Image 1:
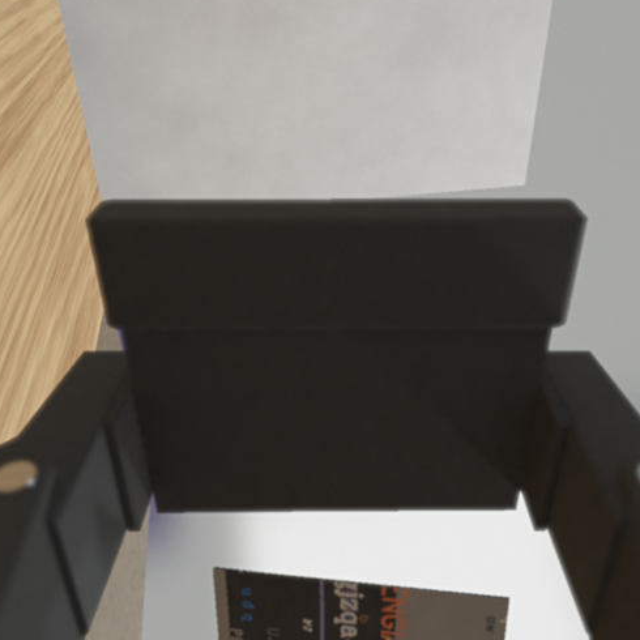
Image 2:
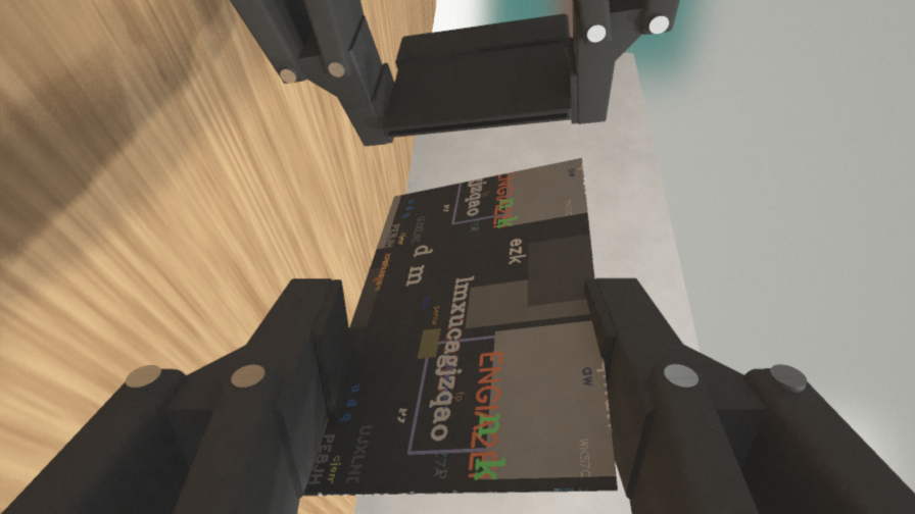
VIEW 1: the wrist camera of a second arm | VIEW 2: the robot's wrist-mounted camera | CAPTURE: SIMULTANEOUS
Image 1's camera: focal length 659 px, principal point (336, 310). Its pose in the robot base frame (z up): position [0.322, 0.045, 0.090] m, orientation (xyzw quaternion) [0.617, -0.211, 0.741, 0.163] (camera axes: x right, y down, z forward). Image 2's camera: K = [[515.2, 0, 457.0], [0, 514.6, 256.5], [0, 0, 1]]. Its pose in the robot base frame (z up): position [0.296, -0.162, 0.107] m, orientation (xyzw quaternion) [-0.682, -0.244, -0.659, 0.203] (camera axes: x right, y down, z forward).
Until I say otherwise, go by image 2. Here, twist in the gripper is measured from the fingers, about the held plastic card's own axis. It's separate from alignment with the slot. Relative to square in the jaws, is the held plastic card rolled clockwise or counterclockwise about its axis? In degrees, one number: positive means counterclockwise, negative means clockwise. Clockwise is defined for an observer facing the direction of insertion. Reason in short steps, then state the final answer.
Across its tip, its midline runs from (399, 196) to (576, 159)
Square in the fingers, that would run from (392, 173) to (577, 184)
So it's rolled about 18° counterclockwise
Final answer: 18
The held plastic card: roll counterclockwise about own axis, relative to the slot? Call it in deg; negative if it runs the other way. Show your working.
Across its tip, its midline runs from (399, 196) to (576, 159)
Matched to the slot, that would run from (395, 185) to (578, 171)
So it's rolled about 8° counterclockwise
Final answer: 8
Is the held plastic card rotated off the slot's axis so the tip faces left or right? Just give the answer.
right
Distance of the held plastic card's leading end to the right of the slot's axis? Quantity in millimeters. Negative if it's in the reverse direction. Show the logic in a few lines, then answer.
Tip at (483, 178), slot at (474, 124)
Gap along the axis ≈ 21.8 mm
Pushed straight in, it lands at (487, 128)
Its miss has a component of 13.2 px right
Scale that way ≈ 3.31 px/mm
Offset = 13.2 / 3.31 = 4.0 mm
Final answer: 4.0
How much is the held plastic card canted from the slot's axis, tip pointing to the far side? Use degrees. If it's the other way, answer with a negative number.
10
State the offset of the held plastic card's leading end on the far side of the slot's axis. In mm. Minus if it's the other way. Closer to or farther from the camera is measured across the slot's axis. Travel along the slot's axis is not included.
0.8
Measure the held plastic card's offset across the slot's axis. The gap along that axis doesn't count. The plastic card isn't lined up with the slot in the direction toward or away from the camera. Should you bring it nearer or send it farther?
Nearer
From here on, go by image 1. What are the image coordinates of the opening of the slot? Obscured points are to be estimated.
(336, 503)
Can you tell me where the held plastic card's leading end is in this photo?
(357, 582)
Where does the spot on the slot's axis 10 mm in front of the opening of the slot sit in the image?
(336, 545)
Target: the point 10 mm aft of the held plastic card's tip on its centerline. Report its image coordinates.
(356, 624)
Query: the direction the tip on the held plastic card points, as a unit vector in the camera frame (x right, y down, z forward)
[0.00, -0.93, -0.36]
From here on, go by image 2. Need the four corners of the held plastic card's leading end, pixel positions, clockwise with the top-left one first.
(398, 195), (576, 158), (577, 161), (399, 197)
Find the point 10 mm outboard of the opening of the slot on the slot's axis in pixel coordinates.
(471, 146)
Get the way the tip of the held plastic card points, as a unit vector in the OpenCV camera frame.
[0.12, -0.68, 0.72]
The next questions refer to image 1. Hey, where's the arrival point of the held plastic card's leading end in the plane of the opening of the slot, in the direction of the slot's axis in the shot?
(359, 495)
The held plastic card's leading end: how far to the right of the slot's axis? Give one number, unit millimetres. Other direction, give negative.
3.7
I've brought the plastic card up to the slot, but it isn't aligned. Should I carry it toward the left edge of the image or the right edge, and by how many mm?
The left edge, 3.7 mm
